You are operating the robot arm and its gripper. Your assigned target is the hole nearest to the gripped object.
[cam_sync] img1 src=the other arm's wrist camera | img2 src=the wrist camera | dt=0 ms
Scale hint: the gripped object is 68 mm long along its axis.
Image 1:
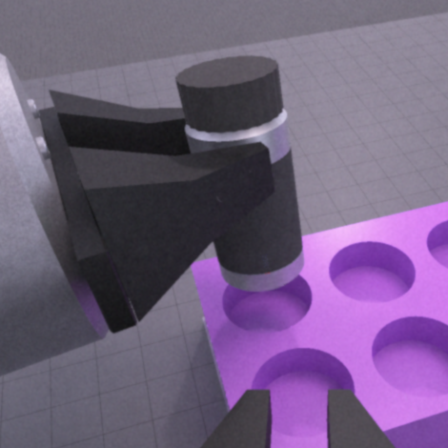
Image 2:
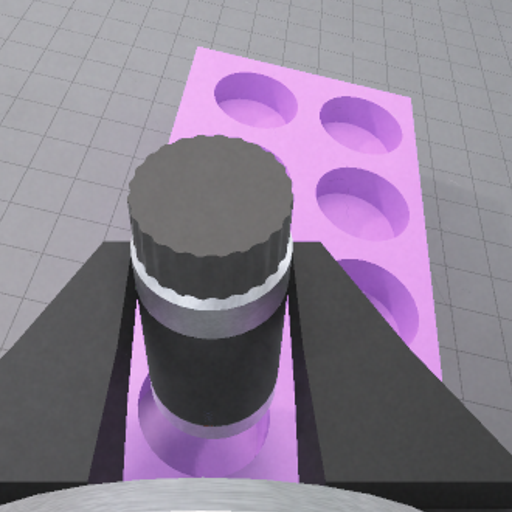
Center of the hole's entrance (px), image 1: (267, 297)
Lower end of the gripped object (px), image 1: (263, 269)
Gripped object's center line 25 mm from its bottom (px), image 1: (252, 208)
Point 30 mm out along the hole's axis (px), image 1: (260, 239)
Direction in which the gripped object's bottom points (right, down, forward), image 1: [0.10, 0.75, 0.65]
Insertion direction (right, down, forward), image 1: [0.02, 0.64, 0.77]
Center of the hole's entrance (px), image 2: (204, 407)
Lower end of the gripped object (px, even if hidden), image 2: (214, 380)
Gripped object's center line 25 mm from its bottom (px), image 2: (213, 324)
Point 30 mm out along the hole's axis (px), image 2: (226, 349)
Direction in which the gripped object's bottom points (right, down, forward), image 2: [0.00, 0.72, 0.69]
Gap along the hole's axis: 15.2 mm
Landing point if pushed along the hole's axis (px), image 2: (203, 407)
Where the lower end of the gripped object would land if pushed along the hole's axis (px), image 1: (266, 297)
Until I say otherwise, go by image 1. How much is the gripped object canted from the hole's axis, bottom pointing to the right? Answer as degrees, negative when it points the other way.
3.2
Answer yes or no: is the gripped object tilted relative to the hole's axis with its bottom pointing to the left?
No
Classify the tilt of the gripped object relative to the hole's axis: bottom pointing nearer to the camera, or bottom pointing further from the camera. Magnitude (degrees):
10.3° nearer
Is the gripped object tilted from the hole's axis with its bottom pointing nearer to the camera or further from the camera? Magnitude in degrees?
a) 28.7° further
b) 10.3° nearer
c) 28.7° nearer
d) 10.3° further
b
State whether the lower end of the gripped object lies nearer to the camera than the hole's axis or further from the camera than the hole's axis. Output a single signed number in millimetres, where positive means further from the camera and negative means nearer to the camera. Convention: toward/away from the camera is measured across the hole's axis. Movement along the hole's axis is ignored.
0.3
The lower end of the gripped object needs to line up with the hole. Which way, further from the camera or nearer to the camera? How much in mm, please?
0.3 mm nearer
